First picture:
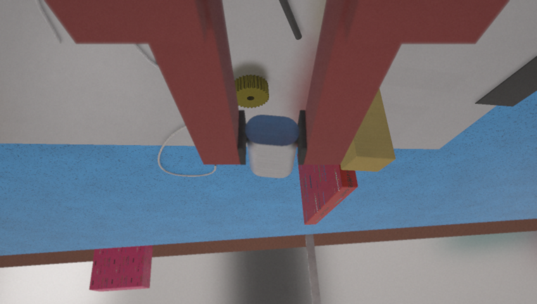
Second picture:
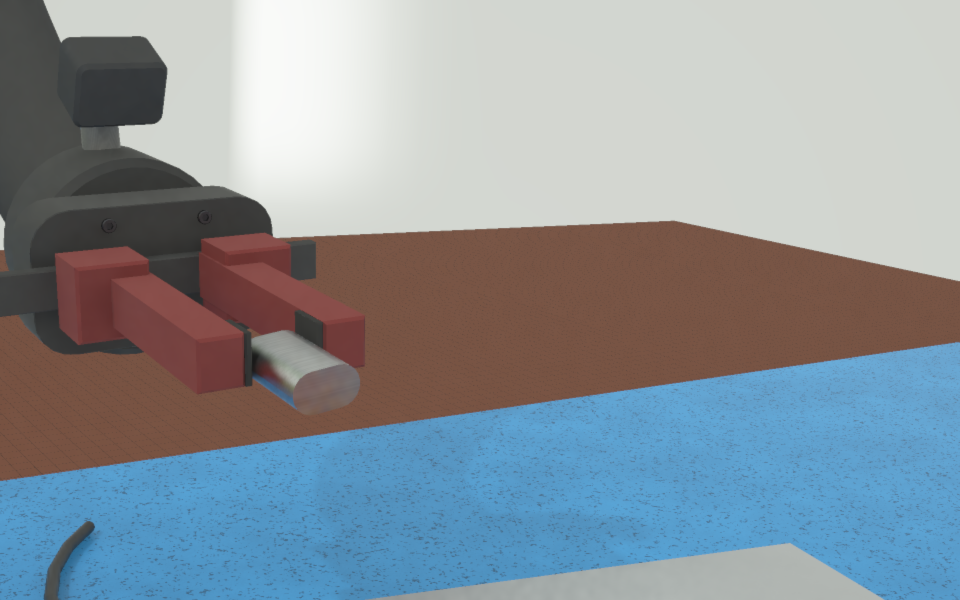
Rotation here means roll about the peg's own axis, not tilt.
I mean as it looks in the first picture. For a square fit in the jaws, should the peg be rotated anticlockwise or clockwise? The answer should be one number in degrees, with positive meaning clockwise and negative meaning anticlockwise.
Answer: -5
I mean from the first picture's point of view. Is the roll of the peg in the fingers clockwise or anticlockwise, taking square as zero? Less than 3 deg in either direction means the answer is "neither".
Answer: clockwise
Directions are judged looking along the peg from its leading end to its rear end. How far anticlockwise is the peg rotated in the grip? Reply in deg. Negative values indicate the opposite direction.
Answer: 5
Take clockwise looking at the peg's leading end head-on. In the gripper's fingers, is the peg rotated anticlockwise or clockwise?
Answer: anticlockwise
